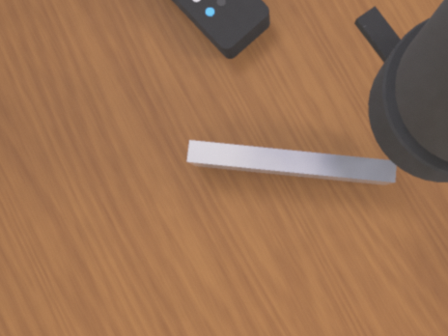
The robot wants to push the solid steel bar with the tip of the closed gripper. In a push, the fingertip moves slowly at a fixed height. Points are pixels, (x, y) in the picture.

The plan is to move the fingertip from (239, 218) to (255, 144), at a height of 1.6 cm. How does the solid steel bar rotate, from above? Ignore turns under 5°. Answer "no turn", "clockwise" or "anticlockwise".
clockwise
